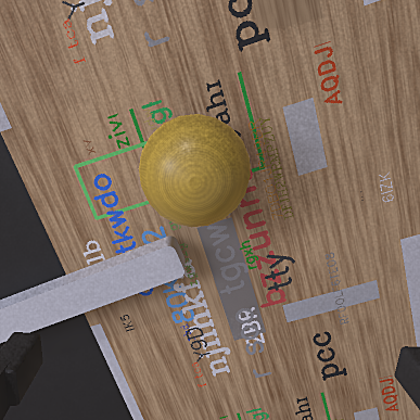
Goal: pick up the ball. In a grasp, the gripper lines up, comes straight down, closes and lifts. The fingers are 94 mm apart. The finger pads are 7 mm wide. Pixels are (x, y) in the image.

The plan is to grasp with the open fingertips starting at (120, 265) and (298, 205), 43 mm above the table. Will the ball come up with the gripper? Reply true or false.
false
